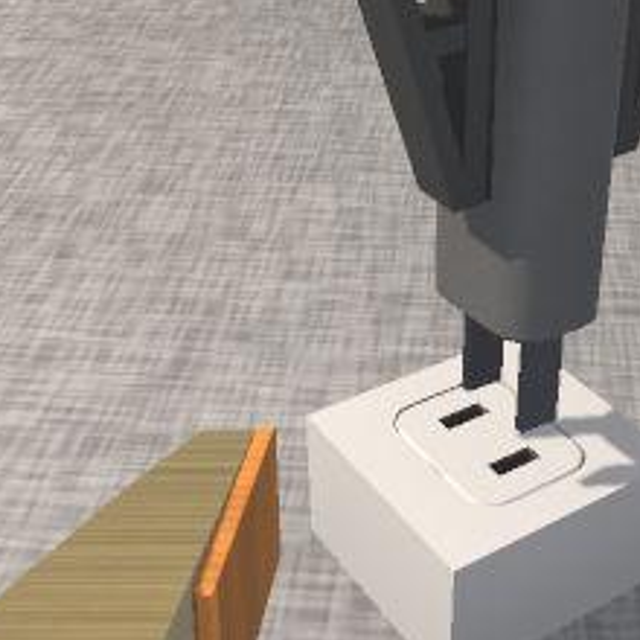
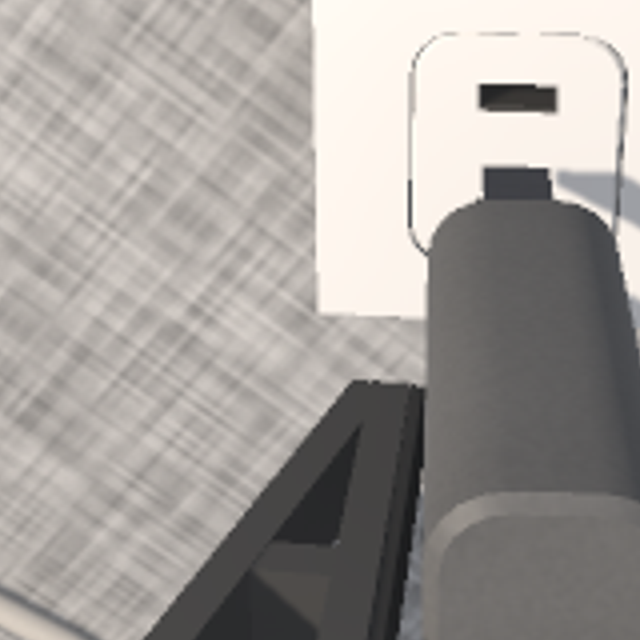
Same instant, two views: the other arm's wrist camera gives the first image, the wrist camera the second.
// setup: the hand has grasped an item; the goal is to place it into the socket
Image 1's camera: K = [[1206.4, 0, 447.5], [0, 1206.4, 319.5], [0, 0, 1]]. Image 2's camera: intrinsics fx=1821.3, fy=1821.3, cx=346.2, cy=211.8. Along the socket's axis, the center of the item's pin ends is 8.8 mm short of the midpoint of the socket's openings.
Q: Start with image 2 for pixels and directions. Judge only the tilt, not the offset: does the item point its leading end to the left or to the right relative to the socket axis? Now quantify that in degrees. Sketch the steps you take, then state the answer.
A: Leading end at (513, 232)
50 mm back along its center line: (538, 522)
If it were straight, that would be at (499, 560)
The difference has a component of 36.9 px to the right
At about 13.87 px/mm, that's 36.9 / 13.87 = 2.7 mm
Its rear end leans asin(2.7 / 50) = 3° that way, so its leading end points to the left
So: left, 3°
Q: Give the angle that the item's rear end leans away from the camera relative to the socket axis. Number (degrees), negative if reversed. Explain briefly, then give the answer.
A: Leading end at (513, 232)
50 mm back along its center line: (538, 522)
If it were straight, that would be at (499, 560)
The difference has a component of 38.8 px nearer to the camera
At about 11.01 px/mm, that's 38.8 / 11.01 = 3.5 mm
Its rear end leans asin(3.5 / 50) = 4° that way, so its leading end points further from the camera
So: -4
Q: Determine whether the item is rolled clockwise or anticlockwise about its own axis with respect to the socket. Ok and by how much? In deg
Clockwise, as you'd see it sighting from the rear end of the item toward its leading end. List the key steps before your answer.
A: Across its leading end, its midline runs from (480, 232) to (545, 233)
Matched to the socket, that would run from (480, 232) to (545, 233)
So it's rolled about 0°
So: 0°
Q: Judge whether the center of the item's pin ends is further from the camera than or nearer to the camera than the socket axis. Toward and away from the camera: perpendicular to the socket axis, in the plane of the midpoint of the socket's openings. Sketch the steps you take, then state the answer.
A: Image 2: leading end at (513, 232), socket at (515, 156)
Image 1: leading end at (507, 405), socket at (488, 437)
Let g be the gap along the axis, d the offset away from image 2's camera, and s the offset to the right in image 2
s ≈ 0.1 mm
In image 2 it looks 7.5 mm out along the axis: 0.44 g + 0.9 d = 7.5
In image 1 it looks 4.9 mm out along the axis: 0.77 g - 0.5 d + 0.4 s = 4.9
Solving: g = 8.9 mm, d = 4.0 mm
So: further
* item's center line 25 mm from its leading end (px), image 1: (517, 249)
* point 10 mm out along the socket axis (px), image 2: (513, 202)
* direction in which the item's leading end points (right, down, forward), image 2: [0.05, -0.41, 0.91]
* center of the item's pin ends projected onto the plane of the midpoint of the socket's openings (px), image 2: (514, 191)
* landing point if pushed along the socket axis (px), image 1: (504, 452)
